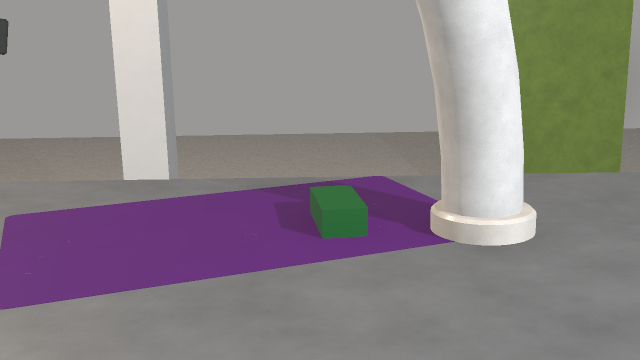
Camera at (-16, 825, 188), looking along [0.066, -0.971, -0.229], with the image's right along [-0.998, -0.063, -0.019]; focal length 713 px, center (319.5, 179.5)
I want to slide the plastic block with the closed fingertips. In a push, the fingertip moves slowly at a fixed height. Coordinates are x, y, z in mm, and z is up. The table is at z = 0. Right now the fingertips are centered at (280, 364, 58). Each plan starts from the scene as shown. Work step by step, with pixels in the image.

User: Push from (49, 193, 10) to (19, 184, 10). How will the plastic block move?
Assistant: Center of mass: (337, 210)
Path: (296, 210) to (329, 208)
Looking along the push, its line passes 18 mm left of the center of mass.
Pushing on the left turns it clockwise.
Answer: It slides, and turns clockwise by about 25° (seen from above).

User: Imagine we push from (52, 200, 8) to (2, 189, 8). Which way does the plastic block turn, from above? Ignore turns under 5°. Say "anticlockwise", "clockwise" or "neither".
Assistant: Center of mass: (337, 210)
Path: (292, 215) to (347, 212)
Looking along the push, its line passes 9 mm left of the center of mass.
Pushing on the left turns it clockwise.
Answer: clockwise

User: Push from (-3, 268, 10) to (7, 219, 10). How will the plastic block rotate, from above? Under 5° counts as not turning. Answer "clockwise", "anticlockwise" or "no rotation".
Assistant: Center of mass: (337, 210)
Path: (351, 236) to (341, 219)
The line of the push goes through the center of mass.
That leaves almost no lever to turn it.
Answer: no rotation
